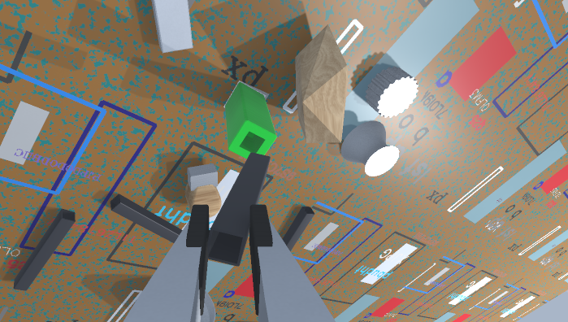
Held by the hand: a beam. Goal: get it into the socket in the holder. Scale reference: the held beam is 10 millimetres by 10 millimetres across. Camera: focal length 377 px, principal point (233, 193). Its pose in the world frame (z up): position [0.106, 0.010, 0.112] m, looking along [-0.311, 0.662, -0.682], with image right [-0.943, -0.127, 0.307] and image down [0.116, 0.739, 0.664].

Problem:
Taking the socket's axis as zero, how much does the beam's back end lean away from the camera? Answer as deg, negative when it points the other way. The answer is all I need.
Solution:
-17
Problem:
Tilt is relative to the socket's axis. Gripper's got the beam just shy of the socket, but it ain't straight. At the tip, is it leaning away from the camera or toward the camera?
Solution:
Away
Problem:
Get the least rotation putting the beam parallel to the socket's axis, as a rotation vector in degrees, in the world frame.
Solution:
[-13, -14, 2]
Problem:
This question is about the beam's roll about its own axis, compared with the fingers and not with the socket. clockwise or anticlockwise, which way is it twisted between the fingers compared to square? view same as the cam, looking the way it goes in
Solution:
clockwise
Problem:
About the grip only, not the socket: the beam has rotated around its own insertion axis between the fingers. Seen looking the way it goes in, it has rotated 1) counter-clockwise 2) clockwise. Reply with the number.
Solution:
2
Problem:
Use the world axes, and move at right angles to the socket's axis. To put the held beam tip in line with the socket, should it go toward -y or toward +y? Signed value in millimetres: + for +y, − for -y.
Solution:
2.1
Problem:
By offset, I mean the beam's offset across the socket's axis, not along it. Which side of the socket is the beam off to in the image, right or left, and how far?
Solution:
Right, 1.0 mm
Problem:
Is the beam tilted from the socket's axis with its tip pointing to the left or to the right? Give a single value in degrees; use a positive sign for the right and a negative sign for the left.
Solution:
9
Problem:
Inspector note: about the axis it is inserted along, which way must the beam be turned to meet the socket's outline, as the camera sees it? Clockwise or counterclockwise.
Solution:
clockwise
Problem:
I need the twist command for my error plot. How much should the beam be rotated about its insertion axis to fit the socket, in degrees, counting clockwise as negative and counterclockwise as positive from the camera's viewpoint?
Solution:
-21°
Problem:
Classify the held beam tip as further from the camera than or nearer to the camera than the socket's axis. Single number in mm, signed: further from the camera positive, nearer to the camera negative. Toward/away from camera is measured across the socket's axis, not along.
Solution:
-1.8
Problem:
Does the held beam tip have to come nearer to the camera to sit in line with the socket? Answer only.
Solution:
no
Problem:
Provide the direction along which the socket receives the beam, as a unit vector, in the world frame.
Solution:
[-0.28, 0.13, -0.95]
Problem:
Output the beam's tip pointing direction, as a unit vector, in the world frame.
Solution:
[-0.49, 0.34, -0.81]
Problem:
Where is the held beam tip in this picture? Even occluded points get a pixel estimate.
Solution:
(258, 164)
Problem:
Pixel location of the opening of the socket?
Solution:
(252, 143)
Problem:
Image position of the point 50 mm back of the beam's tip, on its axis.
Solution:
(243, 201)
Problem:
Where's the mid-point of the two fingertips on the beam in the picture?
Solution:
(229, 223)
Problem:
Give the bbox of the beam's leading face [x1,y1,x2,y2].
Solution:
[246, 151, 270, 176]
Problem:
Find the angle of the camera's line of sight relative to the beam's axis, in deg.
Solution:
17 deg
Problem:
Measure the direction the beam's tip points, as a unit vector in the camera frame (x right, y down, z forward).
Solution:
[0.17, -0.34, 0.92]
